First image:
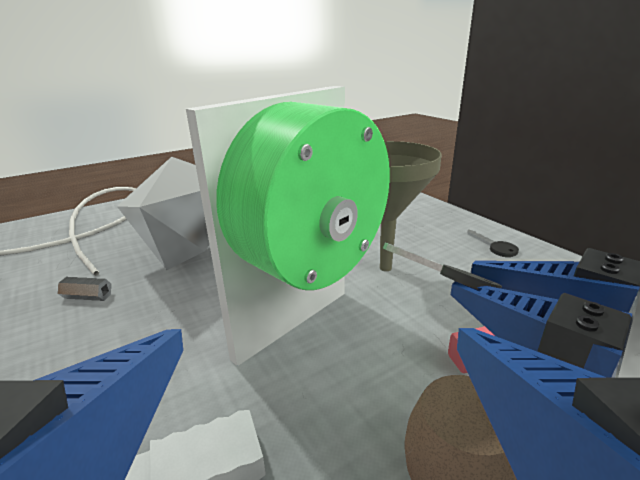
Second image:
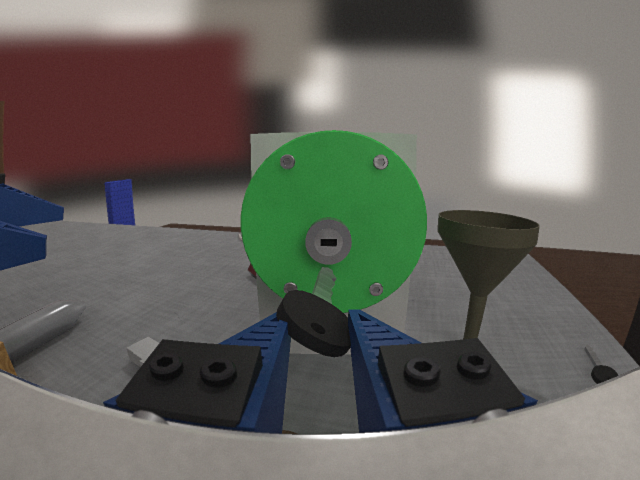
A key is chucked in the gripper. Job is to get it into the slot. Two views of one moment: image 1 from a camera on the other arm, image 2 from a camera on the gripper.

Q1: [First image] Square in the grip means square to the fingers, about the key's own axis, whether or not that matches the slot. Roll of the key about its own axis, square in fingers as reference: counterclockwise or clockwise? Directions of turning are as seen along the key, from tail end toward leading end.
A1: Clockwise

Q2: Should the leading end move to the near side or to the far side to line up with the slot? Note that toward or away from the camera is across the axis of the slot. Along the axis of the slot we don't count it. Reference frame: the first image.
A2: Near side

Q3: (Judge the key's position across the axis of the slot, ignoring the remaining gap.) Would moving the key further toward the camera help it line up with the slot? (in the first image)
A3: Yes

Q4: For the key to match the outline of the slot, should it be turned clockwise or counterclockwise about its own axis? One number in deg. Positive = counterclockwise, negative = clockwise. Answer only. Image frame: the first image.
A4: 30

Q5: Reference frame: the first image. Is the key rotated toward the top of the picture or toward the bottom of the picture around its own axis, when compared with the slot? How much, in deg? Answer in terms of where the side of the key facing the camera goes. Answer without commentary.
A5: Up, 30 deg

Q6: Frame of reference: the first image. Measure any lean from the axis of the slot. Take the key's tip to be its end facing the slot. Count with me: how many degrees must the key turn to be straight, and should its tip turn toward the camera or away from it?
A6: 3 degrees, toward the camera.

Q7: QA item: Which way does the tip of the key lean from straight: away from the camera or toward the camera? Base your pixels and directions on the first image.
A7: The tip leans 3° away from the camera.

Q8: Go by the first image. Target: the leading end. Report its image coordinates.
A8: [385, 245]

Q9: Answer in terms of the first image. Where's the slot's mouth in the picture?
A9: [344, 220]

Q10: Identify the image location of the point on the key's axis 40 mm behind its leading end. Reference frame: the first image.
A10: [471, 279]

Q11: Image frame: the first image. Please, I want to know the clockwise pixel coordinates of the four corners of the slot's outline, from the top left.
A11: [338, 219], [348, 214], [348, 221], [338, 226]

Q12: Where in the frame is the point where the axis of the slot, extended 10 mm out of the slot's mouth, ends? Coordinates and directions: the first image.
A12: [361, 226]

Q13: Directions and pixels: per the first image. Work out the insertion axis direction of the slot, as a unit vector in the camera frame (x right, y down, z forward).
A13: [-0.73, -0.30, 0.62]

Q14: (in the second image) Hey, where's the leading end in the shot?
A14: [328, 271]

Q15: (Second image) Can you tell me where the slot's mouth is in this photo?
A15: [328, 242]

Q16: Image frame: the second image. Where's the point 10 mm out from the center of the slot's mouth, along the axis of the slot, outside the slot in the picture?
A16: [328, 248]

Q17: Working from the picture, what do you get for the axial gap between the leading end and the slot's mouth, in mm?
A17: 23.2 mm

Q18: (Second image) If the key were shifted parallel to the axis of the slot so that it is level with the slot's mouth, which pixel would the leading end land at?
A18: [329, 254]

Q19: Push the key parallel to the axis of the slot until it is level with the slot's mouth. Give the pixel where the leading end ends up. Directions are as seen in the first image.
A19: [344, 230]

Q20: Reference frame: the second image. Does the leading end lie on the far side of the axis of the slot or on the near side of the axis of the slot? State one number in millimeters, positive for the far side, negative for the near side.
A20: 5.2

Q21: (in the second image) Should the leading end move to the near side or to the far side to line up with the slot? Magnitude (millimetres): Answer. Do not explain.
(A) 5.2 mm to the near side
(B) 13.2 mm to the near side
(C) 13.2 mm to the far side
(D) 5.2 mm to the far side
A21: A
